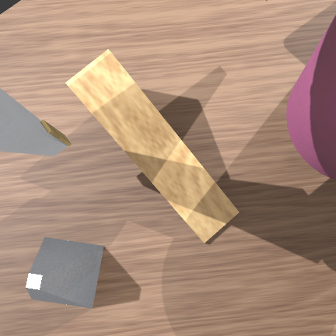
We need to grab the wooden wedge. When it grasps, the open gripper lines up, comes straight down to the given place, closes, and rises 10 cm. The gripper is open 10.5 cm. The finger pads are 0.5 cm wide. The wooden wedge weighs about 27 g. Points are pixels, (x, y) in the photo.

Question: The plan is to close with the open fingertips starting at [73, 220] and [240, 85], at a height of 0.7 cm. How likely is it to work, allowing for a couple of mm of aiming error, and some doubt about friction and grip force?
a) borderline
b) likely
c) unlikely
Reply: b
